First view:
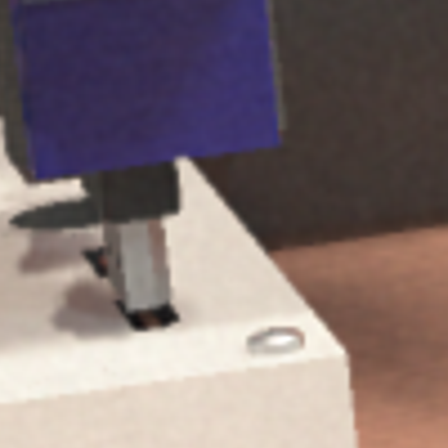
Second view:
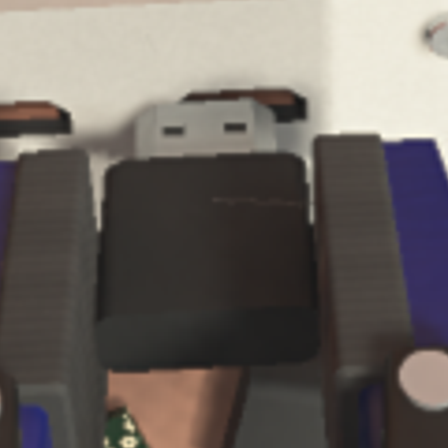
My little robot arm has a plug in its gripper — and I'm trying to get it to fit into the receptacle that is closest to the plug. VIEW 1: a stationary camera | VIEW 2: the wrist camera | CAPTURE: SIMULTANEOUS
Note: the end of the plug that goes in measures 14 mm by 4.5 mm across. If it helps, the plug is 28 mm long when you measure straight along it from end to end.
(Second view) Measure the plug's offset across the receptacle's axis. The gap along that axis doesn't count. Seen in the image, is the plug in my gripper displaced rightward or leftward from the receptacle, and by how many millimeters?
Leftward, 3.5 mm

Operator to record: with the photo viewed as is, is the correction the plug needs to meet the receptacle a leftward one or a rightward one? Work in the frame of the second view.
Rightward
